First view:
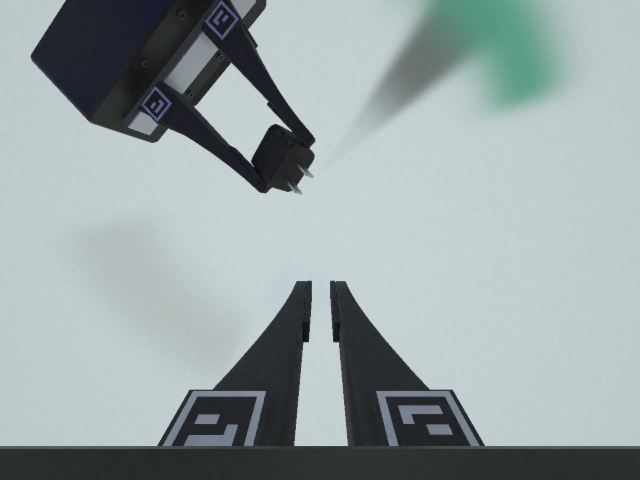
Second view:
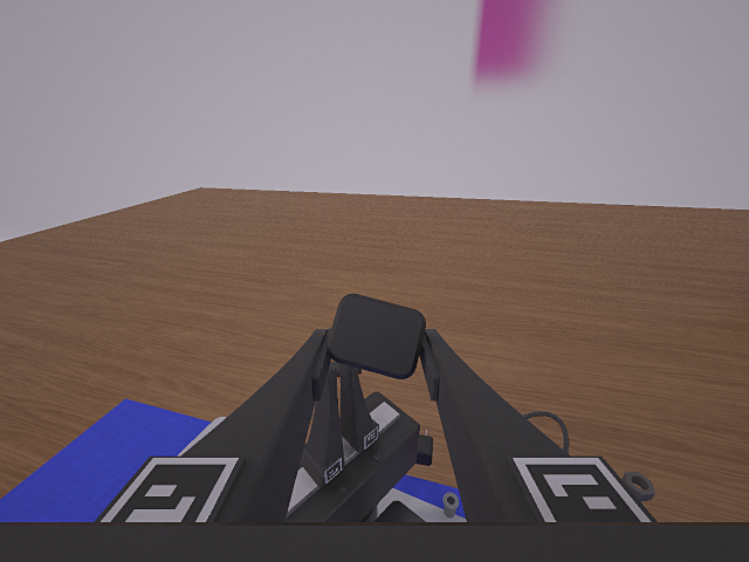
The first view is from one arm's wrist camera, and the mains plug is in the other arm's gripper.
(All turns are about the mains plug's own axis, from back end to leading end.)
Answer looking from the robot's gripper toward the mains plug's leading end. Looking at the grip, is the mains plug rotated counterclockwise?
no
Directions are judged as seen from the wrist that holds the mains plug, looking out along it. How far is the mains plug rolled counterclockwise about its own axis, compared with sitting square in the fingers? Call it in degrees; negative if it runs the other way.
-14.9
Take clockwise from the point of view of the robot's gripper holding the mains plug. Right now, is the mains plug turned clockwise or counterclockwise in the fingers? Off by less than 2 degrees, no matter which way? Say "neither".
clockwise
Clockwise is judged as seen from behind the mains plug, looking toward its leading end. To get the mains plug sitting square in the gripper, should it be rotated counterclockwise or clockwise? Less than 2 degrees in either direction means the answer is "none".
counterclockwise
